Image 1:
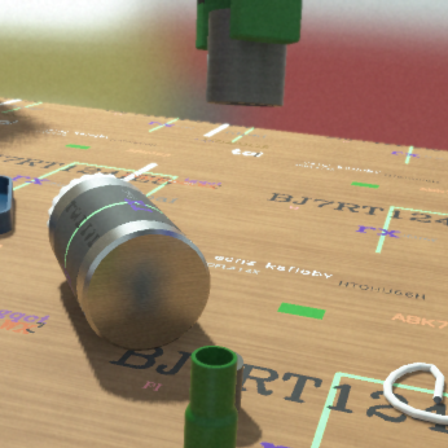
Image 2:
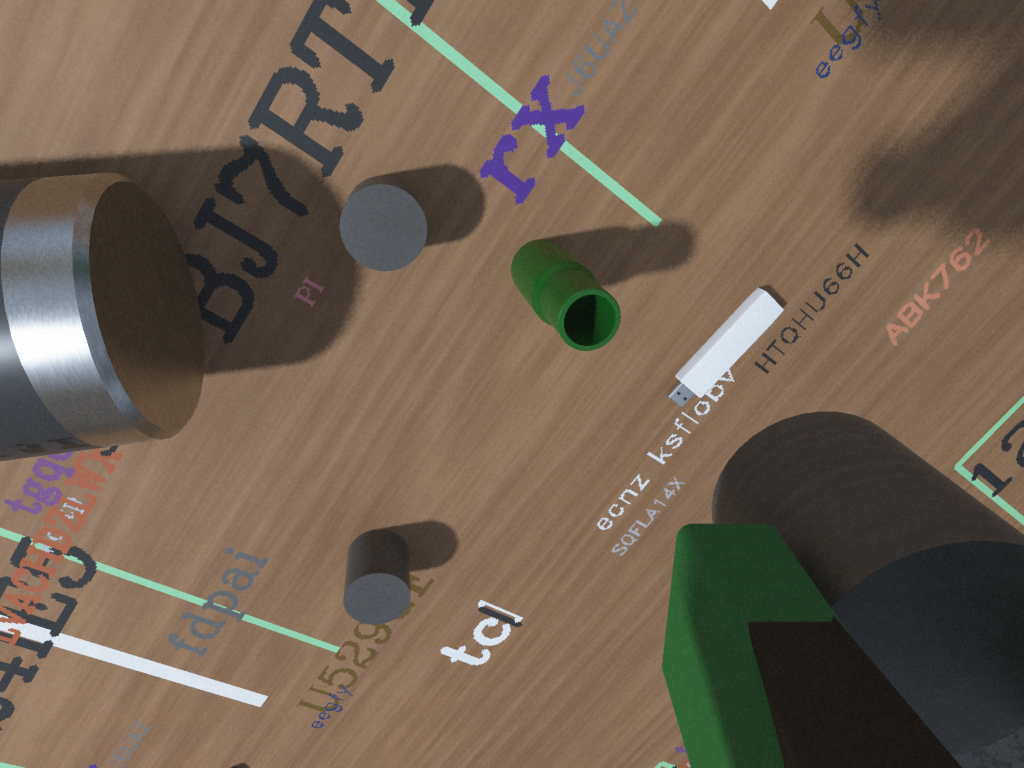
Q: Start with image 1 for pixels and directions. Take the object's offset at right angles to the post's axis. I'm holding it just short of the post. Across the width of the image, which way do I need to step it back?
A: To the left.

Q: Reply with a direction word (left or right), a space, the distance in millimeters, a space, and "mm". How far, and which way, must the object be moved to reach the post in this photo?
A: left 4.8 mm

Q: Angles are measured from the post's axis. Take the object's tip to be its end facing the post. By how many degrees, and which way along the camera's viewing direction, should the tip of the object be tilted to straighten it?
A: 11° away from the camera

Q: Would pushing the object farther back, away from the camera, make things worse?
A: Yes
